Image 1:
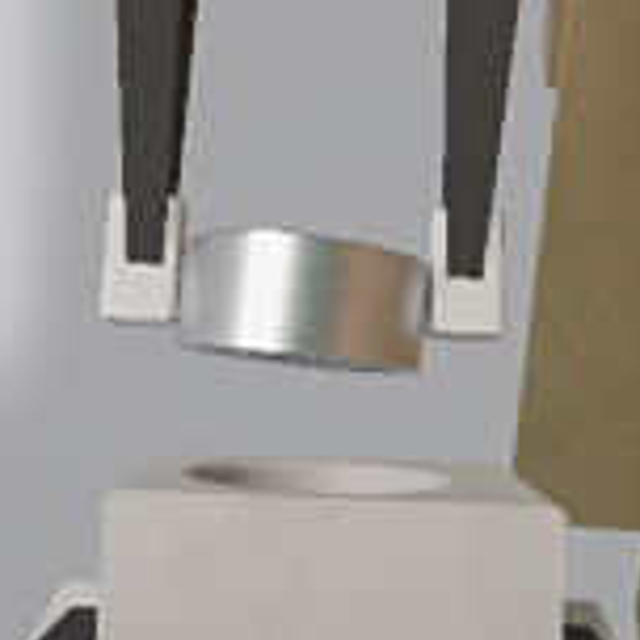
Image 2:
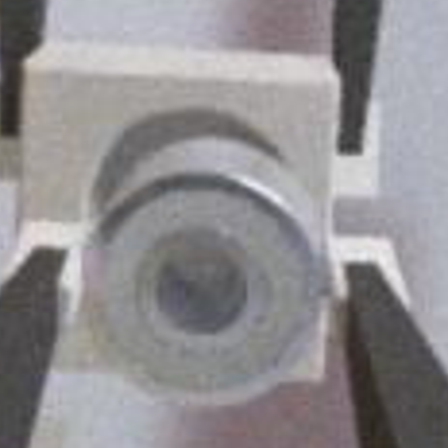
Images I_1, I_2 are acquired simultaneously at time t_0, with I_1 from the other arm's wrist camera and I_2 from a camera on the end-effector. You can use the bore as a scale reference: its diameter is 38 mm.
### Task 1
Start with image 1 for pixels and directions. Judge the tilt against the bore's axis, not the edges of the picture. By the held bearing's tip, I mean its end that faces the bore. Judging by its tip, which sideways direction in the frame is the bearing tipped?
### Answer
Left
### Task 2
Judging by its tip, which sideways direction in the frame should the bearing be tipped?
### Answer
Right
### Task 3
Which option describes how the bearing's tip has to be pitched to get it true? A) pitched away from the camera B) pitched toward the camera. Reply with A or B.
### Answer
A
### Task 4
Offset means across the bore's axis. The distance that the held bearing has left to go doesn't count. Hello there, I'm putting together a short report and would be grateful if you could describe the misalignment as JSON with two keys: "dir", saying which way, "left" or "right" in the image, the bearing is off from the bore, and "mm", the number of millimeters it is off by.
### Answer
{"dir": "left", "mm": 3.9}
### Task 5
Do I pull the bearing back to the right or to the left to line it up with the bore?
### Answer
right
